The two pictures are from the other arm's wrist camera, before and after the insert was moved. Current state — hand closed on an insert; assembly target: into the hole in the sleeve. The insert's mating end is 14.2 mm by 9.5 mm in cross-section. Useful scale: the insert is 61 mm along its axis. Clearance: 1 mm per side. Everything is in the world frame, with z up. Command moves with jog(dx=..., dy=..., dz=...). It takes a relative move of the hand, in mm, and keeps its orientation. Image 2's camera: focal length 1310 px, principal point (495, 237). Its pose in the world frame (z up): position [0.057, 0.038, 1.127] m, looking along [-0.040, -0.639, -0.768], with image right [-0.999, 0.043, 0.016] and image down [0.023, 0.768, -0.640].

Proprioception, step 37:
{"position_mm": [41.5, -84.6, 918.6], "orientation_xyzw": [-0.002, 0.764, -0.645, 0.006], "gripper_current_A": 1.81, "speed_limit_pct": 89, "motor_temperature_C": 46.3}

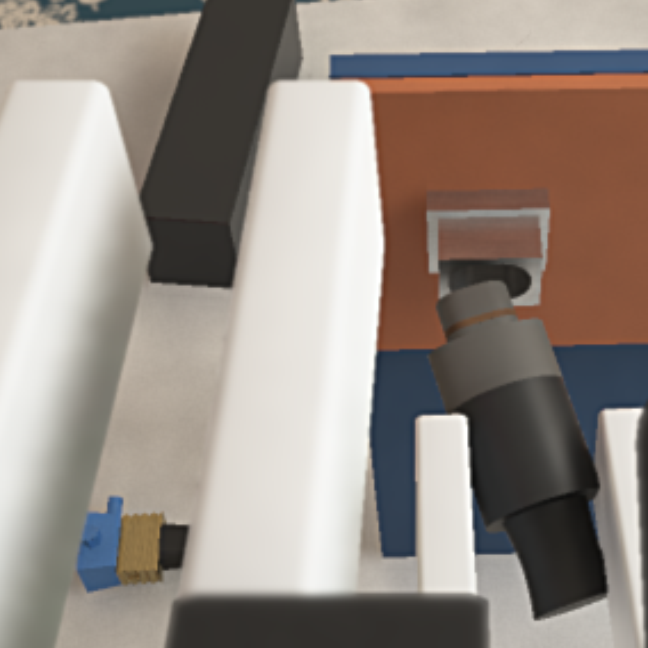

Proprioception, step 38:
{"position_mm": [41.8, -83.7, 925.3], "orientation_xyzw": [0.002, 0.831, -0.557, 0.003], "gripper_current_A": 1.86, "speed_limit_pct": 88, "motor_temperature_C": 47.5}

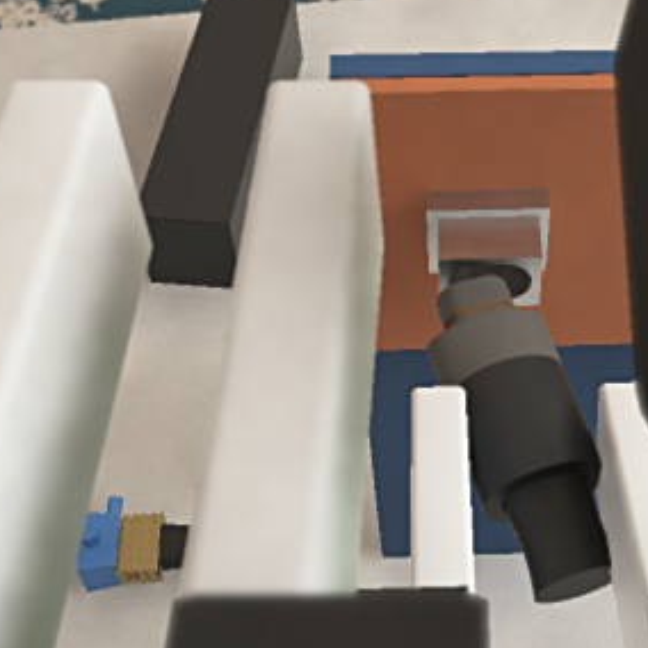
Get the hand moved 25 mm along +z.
jog(dx=0.0, dy=0.0, dz=25.0)

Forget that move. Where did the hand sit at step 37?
[41.5, -84.6, 918.6]

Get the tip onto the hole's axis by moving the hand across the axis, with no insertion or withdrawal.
jog(dx=-3.9, dy=0.0, dz=0.2)
